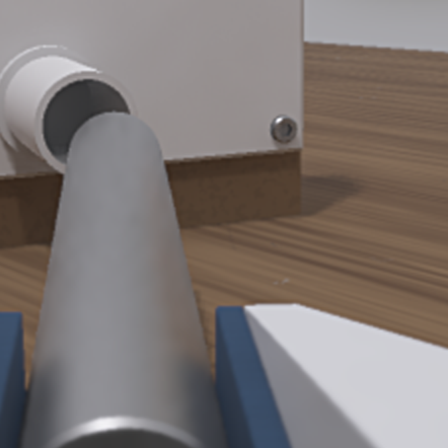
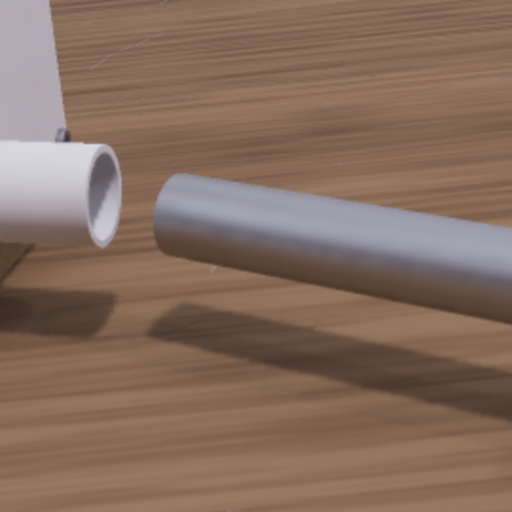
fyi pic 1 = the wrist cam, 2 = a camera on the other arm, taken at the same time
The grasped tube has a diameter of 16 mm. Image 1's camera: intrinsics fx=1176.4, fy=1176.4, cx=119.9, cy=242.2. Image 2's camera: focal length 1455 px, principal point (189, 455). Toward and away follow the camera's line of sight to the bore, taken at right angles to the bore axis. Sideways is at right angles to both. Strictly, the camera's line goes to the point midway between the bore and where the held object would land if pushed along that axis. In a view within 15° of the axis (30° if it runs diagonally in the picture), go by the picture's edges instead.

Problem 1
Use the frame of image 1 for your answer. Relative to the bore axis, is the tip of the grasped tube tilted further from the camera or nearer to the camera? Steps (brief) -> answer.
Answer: Tip at (114, 158)
50 mm back along its center line: (116, 232)
If it were straight, that would be at (219, 223)
The difference has a component of 77.5 px nearer to the camera
At about 7.04 px/mm, that's 77.5 / 7.04 = 11.0 mm
Its tail end leans asin(11.0 / 50) = 13° that way, so its tip points further from the camera
Final answer: further

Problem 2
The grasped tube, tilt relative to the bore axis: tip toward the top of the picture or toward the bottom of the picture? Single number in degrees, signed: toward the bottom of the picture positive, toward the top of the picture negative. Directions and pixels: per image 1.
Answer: -9

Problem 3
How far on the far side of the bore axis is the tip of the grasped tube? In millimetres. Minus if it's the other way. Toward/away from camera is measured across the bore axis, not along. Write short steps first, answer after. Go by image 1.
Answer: Image 1: tip at (114, 158), bore at (87, 125)
Image 2: tip at (176, 214), bore at (104, 196)
Let g be the gap along the axis, d the offset away from image 1's camera, and s the offset downward in image 1
s ≈ 2.5 mm
In image 1 it looks 6.9 mm out along the axis: 0.29 g + 0.96 d - 0.02 s = 6.9
In image 2 it looks 14.1 mm out along the axis: 0.93 g + 0.35 d - 0.07 s = 14.1
Solving: g = 14.2 mm, d = 2.9 mm
Final answer: 2.9

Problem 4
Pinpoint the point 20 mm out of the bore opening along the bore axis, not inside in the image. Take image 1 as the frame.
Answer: (117, 142)

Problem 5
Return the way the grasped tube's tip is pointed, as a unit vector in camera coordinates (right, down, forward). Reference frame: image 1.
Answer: [-0.01, -0.26, 0.96]

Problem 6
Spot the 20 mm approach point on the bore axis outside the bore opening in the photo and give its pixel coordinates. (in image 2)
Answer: (202, 200)

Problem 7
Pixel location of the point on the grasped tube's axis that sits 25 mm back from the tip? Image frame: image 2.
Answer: (289, 235)

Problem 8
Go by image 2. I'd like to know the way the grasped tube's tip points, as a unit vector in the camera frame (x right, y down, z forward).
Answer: [-0.84, -0.24, 0.49]

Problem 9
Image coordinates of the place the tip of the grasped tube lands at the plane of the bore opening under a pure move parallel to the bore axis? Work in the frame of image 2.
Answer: (108, 211)

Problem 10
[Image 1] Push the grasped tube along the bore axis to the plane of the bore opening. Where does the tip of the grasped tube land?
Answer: (93, 145)
